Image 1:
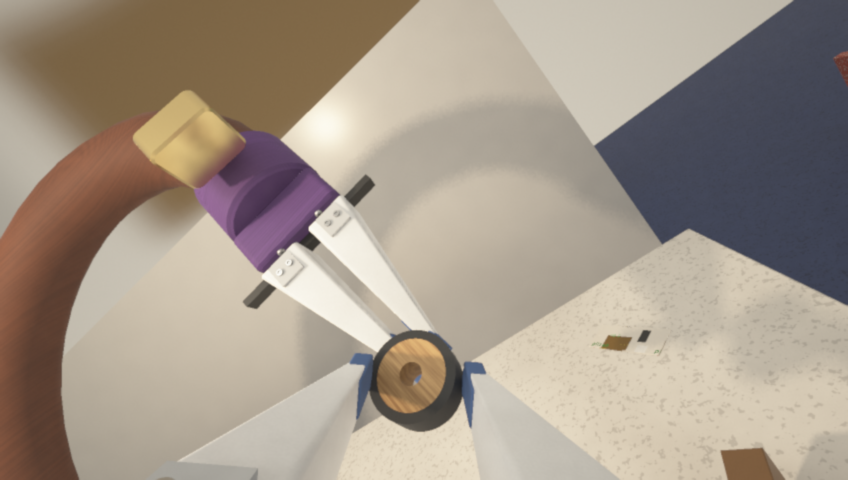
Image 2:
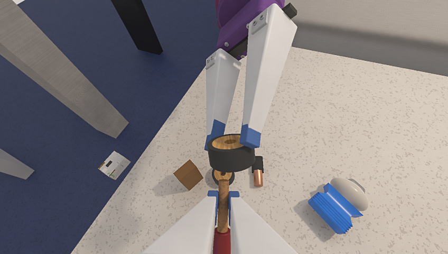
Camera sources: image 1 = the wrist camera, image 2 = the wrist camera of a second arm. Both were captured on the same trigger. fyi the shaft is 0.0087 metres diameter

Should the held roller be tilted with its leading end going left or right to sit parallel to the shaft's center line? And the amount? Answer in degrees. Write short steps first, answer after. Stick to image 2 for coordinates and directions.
Leading end at (232, 161)
10 mm back along its center line: (231, 150)
If it were straight, that would be at (232, 149)
The difference has a component of 1.5 px left
At about 1.15 px/mm, that's 1.5 / 1.15 = 1.3 mm
Its back end leans asin(1.3 / 10) = 7° that way, so its leading end points right
Answer: left, 7°
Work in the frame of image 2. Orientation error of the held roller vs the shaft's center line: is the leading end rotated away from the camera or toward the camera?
away
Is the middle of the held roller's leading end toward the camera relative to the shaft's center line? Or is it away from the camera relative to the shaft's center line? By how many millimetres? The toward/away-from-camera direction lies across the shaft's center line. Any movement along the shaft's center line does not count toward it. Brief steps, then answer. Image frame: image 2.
Leading end at (232, 161), shaft at (223, 180)
Gap along the axis ≈ 15.6 mm
Pushed straight on, it lands at (231, 179)
Its miss has a component of 1.5 px away from the camera
Scale that way ≈ 0.27 px/mm
Offset = 1.5 / 0.27 = 5.6 mm
Answer: away, 5.6 mm
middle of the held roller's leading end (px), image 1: (423, 385)
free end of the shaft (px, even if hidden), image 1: (429, 364)
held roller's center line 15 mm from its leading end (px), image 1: (413, 375)
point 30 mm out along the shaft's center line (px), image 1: (419, 366)
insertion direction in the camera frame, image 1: [0.16, 0.29, 0.94]
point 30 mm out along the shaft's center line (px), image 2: (224, 144)
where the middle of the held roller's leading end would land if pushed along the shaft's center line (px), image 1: (428, 382)
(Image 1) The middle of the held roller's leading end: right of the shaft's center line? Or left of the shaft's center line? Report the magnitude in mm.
left, 0.7 mm
